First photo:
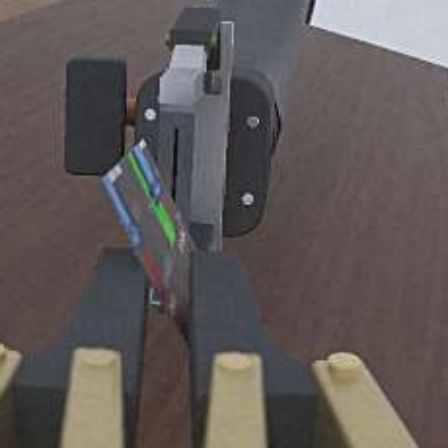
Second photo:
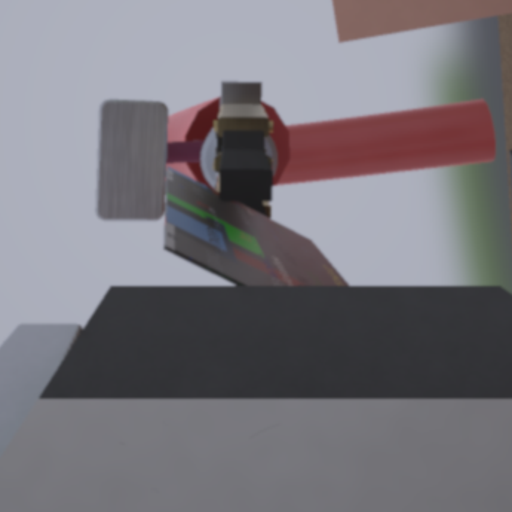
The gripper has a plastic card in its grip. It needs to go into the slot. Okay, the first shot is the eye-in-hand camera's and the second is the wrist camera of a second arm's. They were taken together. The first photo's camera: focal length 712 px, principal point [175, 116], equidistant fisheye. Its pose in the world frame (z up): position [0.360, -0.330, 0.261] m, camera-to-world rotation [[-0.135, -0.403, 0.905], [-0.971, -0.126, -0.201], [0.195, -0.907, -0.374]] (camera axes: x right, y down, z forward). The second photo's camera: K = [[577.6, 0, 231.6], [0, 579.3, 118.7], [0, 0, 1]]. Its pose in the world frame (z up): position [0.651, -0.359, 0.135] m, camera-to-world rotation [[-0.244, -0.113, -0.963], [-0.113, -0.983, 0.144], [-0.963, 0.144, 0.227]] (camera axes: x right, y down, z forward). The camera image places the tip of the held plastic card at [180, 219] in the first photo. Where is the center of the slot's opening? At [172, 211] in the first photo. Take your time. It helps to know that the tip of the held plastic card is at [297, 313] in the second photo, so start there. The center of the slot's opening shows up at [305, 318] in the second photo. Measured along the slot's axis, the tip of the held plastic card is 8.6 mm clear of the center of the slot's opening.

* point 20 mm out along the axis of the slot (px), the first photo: [172, 231]
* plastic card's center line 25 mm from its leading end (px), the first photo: [177, 236]
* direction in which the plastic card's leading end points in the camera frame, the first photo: [0.04, -0.05, 1.00]
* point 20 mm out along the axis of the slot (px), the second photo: [292, 280]
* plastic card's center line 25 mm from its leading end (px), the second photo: [273, 267]
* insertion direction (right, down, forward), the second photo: [0.00, 0.04, -1.00]
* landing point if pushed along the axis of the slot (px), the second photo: [303, 333]
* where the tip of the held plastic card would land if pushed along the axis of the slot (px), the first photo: [180, 210]
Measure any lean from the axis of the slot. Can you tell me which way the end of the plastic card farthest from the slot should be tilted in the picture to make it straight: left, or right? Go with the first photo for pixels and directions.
Right
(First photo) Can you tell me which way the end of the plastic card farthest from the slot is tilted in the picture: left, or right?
Left
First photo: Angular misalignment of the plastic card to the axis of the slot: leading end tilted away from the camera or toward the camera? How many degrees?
6.2° away
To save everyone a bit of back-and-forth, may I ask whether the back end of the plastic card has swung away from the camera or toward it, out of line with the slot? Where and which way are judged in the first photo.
Toward
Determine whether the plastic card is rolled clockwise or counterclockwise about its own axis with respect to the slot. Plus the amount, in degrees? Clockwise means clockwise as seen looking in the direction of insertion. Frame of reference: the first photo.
28.4° counterclockwise
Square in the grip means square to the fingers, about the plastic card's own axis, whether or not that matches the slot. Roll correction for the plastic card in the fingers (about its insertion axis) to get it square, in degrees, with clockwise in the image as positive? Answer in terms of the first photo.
27.5°
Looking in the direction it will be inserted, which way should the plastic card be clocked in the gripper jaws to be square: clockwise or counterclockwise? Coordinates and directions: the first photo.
Clockwise
